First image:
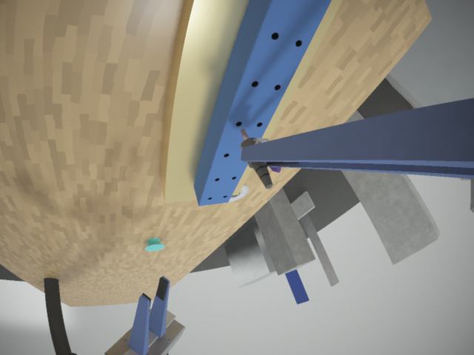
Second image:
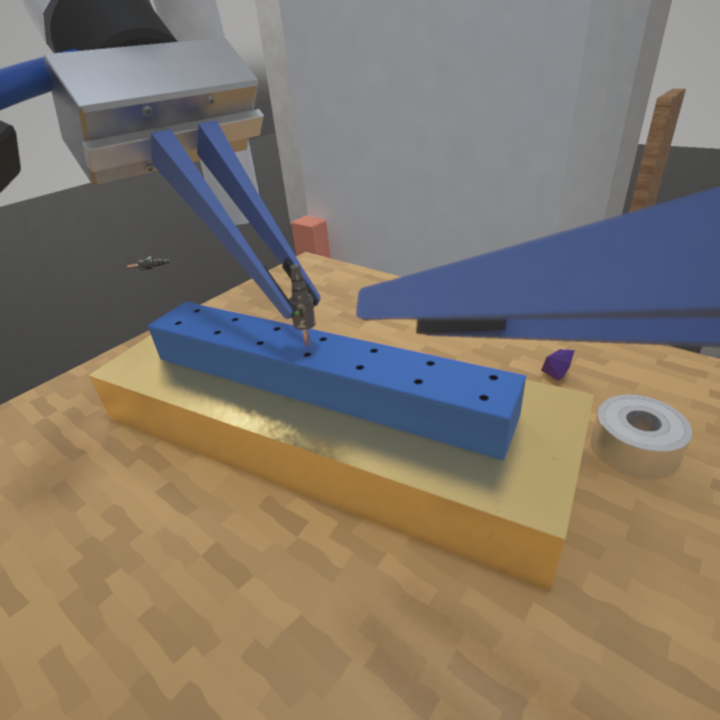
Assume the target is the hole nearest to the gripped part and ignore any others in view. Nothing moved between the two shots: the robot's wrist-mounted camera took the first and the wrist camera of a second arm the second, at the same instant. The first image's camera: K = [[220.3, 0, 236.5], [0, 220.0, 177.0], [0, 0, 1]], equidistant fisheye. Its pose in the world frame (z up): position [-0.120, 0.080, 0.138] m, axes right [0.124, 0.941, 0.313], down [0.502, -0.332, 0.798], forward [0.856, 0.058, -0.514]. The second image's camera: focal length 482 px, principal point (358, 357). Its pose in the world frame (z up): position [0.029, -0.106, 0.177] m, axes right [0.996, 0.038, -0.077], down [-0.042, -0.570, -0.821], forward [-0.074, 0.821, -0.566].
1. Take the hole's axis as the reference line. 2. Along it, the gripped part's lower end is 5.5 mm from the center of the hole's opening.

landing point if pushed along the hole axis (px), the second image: (309, 353)
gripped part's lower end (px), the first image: (242, 130)

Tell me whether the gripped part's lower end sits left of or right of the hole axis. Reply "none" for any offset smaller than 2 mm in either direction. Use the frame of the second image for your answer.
none
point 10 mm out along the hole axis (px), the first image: (243, 134)
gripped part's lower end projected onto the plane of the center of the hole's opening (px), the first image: (239, 124)
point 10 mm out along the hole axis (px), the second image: (304, 338)
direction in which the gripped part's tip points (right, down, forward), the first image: [-0.31, -0.80, 0.51]
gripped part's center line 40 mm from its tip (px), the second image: (296, 274)
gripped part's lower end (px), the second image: (308, 345)
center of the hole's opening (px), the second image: (307, 354)
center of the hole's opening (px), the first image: (238, 124)

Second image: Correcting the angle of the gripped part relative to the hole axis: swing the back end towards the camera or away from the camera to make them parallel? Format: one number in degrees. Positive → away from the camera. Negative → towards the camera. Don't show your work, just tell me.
0
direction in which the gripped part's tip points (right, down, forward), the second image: [0.08, 0.82, 0.57]
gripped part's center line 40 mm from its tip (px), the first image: (266, 180)

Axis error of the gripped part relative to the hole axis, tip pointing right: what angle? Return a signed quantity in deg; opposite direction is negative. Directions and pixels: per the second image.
0

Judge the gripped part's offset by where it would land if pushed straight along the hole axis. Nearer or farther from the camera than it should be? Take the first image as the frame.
farther

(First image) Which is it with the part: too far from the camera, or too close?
Too far from the camera, 1 mm.
